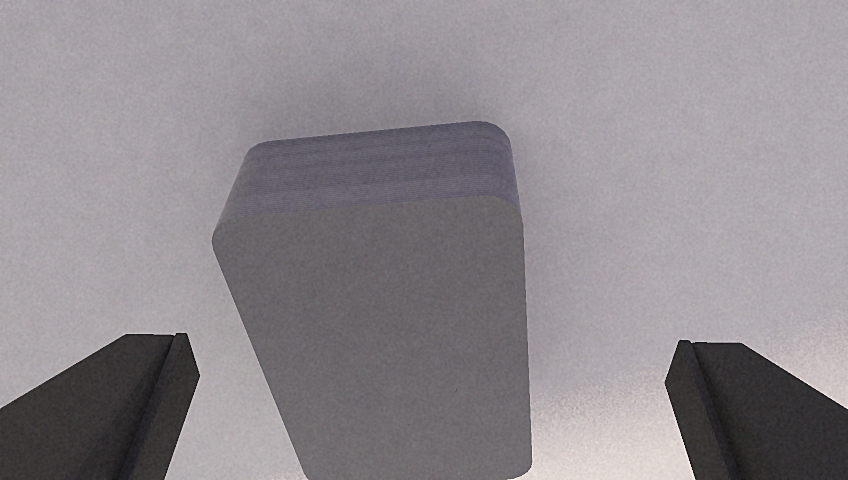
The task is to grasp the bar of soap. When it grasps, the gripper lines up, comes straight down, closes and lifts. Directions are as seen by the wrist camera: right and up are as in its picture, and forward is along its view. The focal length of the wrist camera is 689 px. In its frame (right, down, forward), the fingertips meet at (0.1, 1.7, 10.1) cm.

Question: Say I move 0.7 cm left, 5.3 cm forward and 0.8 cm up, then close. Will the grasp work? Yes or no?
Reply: Yes
